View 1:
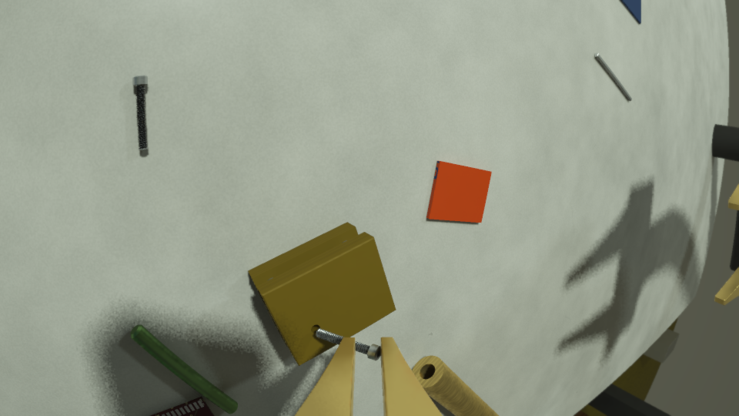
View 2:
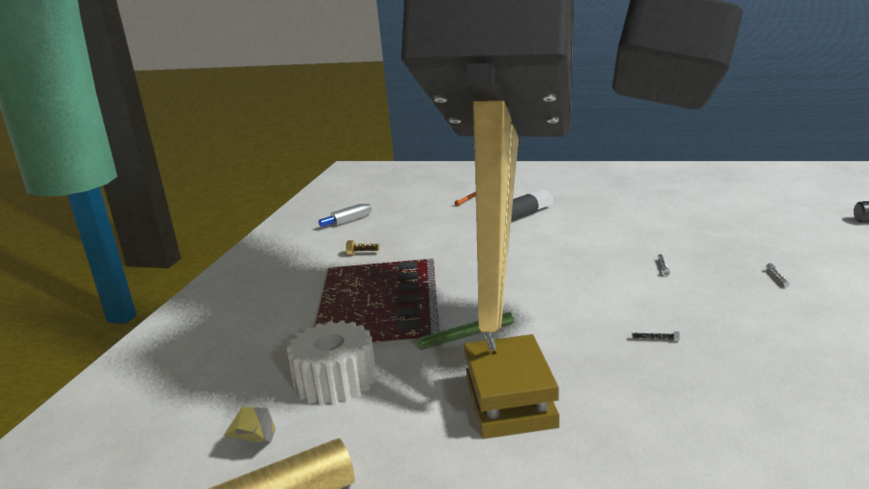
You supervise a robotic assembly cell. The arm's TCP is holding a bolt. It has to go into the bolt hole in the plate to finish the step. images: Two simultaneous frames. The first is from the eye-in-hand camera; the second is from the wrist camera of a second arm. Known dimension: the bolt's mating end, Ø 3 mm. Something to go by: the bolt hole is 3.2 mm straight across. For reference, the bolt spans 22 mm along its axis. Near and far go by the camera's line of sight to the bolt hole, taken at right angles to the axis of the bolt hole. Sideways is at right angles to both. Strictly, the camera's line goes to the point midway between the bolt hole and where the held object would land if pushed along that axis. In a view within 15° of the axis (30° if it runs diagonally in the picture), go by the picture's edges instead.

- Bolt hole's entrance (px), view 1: (315, 329)
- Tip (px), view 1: (318, 332)
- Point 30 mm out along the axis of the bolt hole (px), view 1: (358, 382)
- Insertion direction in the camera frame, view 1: [-0.48, -0.21, 0.85]
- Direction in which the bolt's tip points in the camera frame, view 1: [-0.88, -0.15, 0.45]
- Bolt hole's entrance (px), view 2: (492, 352)
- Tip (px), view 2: (492, 347)
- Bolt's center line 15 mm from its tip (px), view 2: (487, 332)
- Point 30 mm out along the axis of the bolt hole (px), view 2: (489, 289)
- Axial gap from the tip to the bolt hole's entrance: 2 mm
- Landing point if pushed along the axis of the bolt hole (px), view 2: (492, 352)
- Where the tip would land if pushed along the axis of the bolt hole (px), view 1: (315, 329)
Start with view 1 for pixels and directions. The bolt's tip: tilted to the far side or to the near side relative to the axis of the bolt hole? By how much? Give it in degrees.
Near side, 19 degrees
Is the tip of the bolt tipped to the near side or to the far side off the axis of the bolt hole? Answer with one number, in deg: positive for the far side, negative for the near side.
-19
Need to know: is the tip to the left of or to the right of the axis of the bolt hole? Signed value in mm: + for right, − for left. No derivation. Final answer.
0
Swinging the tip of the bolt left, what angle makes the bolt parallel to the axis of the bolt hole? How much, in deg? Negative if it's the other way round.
-28
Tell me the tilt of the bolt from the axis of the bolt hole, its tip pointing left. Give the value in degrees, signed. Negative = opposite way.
28
